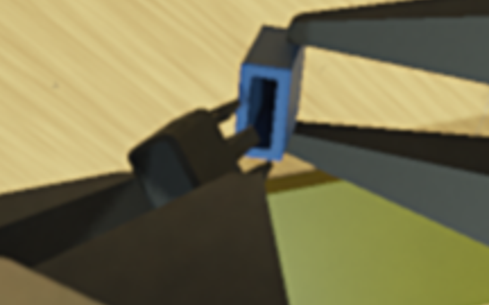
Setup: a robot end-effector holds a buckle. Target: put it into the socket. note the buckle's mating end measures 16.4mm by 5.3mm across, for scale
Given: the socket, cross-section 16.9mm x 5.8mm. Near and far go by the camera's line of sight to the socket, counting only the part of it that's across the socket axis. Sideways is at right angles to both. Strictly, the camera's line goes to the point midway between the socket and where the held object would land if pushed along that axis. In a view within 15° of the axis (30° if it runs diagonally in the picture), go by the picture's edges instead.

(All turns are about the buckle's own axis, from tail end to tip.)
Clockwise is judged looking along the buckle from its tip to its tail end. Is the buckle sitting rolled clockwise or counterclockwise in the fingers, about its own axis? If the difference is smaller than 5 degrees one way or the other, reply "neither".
clockwise
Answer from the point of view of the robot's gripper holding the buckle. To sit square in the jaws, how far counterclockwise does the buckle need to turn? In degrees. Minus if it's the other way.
-26
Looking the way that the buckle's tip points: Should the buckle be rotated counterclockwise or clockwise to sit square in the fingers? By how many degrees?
clockwise, 26 degrees
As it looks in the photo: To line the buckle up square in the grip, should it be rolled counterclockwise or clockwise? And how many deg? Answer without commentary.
clockwise, 26 degrees
